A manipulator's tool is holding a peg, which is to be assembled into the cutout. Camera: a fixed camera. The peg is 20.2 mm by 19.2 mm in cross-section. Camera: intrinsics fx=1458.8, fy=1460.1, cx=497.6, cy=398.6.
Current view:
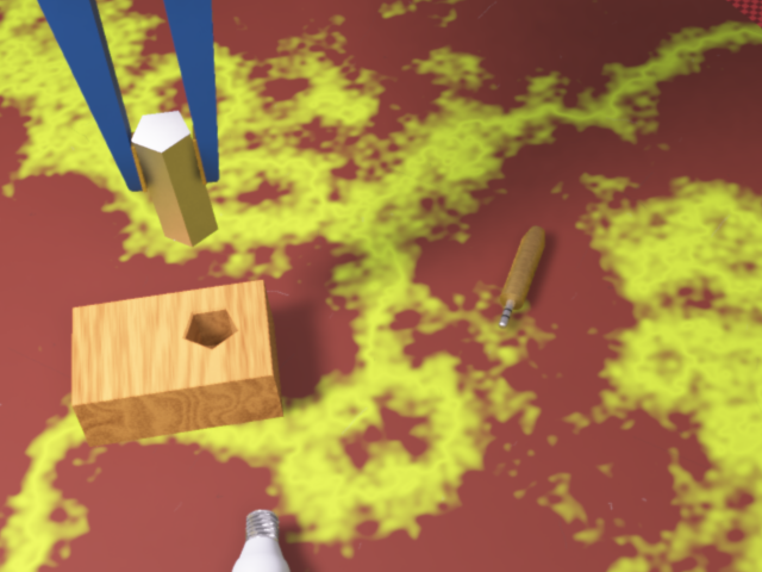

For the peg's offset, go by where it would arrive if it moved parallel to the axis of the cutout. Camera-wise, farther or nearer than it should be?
Farther
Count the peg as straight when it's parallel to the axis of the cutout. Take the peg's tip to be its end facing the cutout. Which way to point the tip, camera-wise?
Toward the camera.
